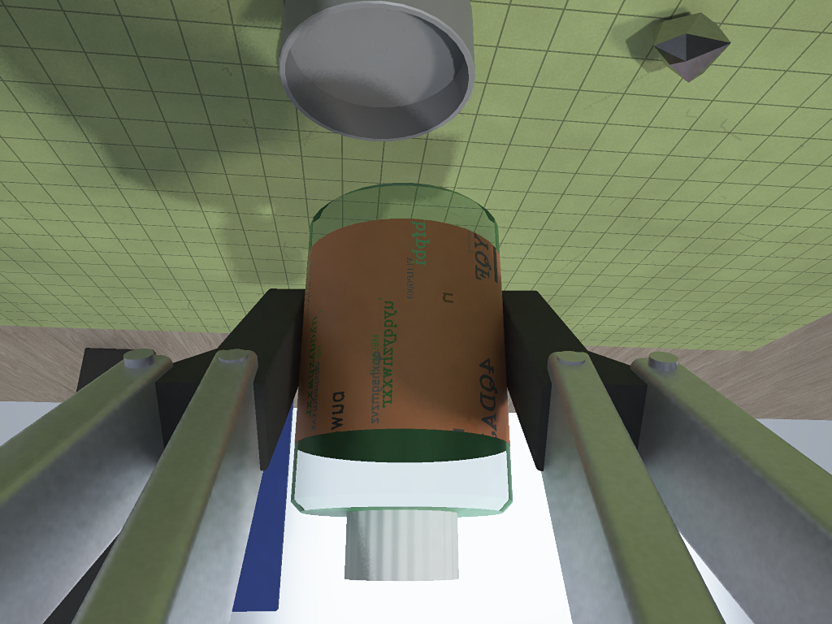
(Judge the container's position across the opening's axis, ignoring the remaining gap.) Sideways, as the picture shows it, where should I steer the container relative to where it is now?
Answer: Further left
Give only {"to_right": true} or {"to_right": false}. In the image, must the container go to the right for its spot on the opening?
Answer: {"to_right": false}
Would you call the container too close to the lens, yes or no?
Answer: Yes
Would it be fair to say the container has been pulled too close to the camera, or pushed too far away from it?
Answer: pulled
